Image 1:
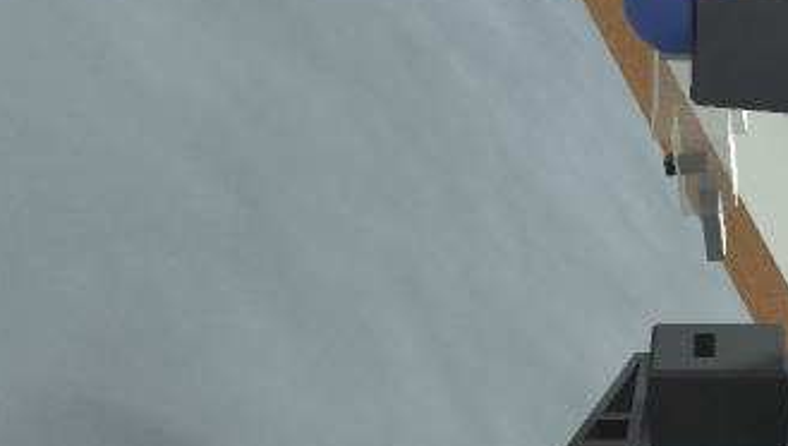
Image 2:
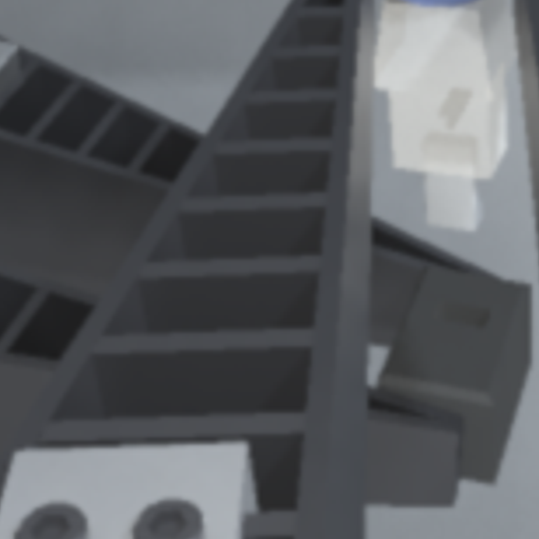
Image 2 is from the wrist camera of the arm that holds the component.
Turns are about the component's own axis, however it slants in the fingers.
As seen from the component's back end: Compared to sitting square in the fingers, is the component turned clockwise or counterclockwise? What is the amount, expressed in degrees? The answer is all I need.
Clockwise, 18 degrees
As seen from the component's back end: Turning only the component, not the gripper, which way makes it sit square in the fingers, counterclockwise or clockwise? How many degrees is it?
Counterclockwise, 18 degrees
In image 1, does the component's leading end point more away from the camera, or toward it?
Away
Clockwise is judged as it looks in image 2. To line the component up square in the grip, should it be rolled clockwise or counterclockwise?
Counterclockwise
